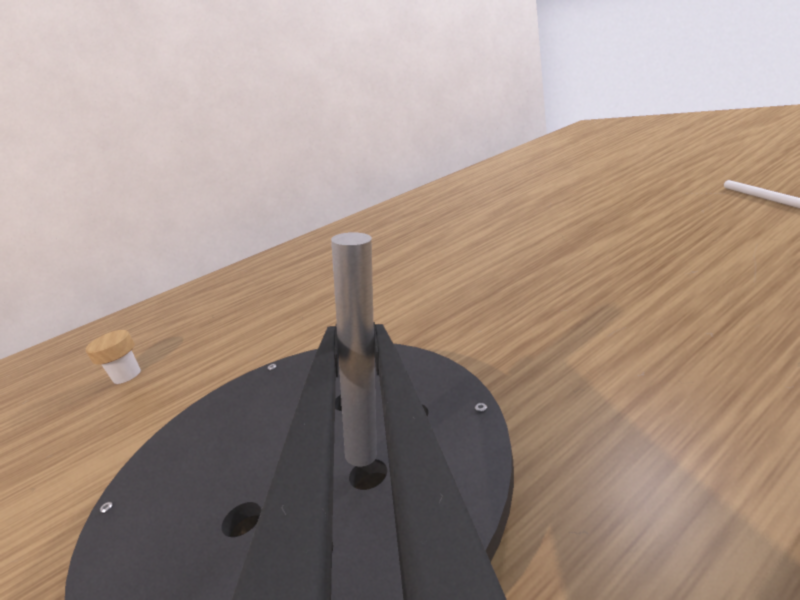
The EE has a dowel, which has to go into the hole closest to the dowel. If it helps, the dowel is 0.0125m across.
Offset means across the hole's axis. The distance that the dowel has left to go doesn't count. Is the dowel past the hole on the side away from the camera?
Yes

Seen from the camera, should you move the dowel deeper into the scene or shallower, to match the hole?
Shallower

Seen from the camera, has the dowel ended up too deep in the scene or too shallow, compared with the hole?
Too deep

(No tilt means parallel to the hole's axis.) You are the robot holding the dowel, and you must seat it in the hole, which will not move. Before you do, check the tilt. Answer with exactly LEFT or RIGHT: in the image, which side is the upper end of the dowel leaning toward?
RIGHT

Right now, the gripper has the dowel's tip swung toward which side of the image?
Left

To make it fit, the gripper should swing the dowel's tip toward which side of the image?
Right
